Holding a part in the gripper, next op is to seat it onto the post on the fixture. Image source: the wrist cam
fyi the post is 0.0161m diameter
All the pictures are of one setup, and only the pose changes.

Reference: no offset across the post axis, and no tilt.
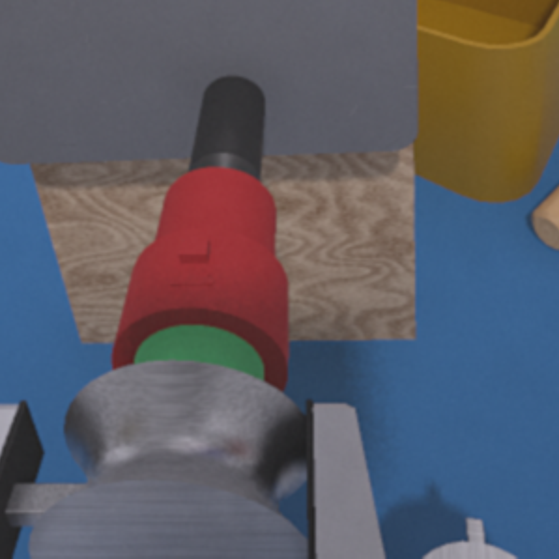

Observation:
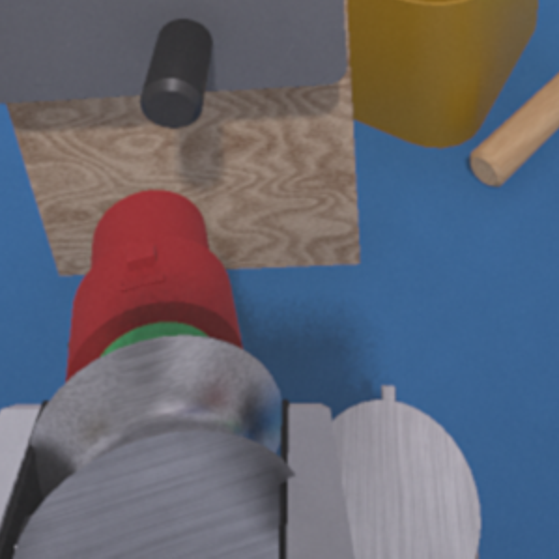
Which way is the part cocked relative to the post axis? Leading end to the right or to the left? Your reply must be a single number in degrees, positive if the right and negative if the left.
-10
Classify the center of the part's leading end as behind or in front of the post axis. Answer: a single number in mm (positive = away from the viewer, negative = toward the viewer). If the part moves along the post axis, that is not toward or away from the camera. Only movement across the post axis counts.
5.9
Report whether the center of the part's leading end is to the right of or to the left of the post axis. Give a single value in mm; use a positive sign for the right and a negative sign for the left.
1.7
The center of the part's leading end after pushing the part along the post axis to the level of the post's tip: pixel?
x=172, y=128

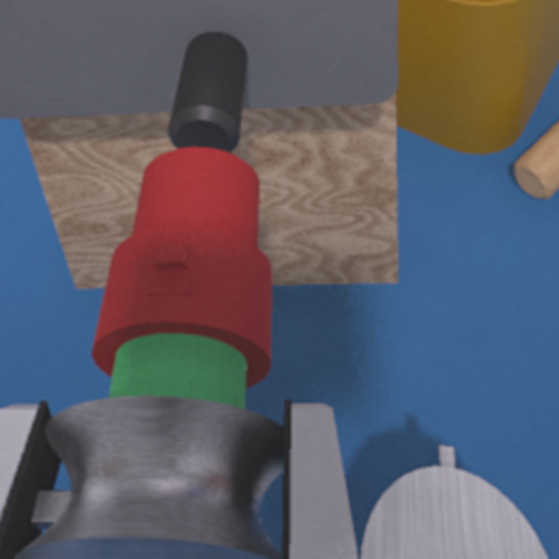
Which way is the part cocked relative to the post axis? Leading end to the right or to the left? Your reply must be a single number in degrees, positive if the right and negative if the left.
-2
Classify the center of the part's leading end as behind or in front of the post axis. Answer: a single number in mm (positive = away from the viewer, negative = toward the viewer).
-1.5
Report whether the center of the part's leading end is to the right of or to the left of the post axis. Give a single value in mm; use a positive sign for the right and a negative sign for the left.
1.1
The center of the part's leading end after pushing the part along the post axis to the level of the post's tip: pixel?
x=208, y=136

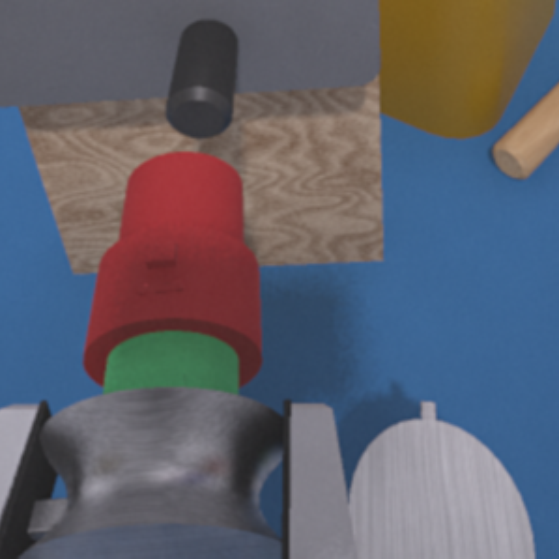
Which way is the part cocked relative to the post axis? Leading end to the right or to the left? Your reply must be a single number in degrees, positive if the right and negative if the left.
-4
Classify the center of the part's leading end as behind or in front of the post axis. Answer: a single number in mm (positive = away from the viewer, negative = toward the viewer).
-2.3
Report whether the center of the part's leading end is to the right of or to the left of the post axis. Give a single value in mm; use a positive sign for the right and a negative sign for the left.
-0.6
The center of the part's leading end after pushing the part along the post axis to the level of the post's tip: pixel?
x=196, y=112
